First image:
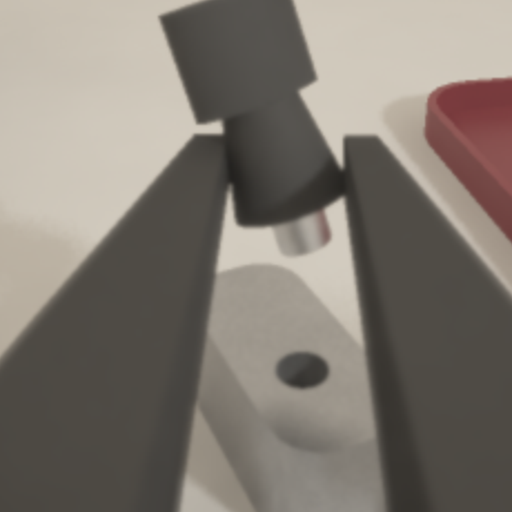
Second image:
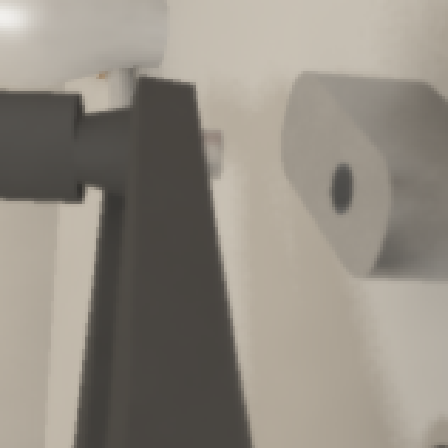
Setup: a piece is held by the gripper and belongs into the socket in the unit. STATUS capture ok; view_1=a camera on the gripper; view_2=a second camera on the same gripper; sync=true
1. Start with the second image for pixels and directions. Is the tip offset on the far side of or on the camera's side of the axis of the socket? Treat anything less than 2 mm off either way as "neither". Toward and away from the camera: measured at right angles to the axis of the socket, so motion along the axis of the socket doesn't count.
far side
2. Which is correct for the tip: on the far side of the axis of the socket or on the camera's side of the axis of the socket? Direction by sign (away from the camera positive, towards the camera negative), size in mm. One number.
2.4
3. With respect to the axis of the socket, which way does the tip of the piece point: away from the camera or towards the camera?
towards
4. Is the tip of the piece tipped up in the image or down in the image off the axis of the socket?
up
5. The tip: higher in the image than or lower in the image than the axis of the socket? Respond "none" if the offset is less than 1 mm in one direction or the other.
higher
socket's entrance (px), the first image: (302, 369)
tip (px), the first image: (306, 244)
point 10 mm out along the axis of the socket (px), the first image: (303, 313)
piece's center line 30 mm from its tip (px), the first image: (237, 36)
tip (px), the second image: (221, 154)
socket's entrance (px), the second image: (341, 188)
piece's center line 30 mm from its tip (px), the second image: (24, 146)
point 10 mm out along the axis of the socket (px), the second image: (278, 184)
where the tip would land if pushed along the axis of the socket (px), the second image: (336, 163)
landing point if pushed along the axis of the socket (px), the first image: (304, 349)
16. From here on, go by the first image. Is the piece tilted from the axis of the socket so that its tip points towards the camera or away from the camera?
towards
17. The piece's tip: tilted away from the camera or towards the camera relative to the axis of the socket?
towards
